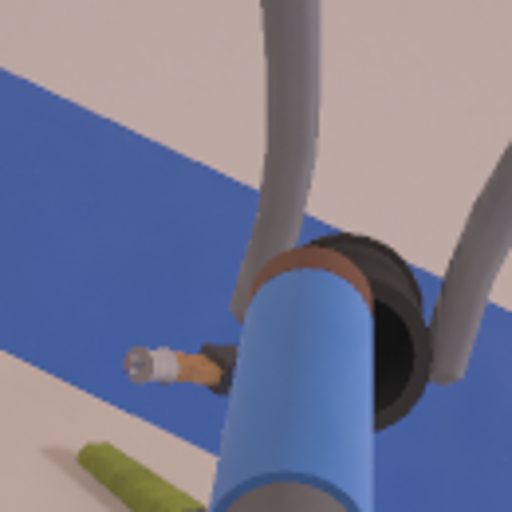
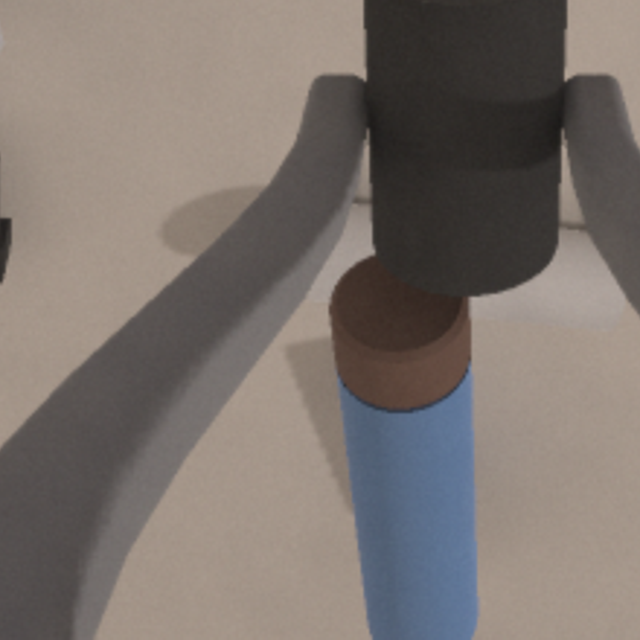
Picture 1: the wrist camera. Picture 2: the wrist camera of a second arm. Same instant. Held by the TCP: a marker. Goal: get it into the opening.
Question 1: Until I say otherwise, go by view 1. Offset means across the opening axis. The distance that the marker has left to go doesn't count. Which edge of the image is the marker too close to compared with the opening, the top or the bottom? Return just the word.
top
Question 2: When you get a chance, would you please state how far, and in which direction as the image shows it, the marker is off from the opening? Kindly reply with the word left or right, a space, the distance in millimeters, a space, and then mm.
left 6.4 mm
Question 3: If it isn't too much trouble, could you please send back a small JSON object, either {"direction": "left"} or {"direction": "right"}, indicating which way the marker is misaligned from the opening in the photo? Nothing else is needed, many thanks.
{"direction": "left"}
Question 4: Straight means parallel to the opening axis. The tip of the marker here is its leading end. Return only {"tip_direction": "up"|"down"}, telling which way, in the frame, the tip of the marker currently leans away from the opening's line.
{"tip_direction": "up"}
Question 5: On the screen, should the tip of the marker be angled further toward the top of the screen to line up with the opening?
No
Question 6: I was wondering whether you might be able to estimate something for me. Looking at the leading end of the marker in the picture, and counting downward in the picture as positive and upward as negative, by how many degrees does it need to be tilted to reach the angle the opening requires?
+10°
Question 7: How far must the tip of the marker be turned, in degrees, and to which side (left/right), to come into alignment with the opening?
2 degrees, left
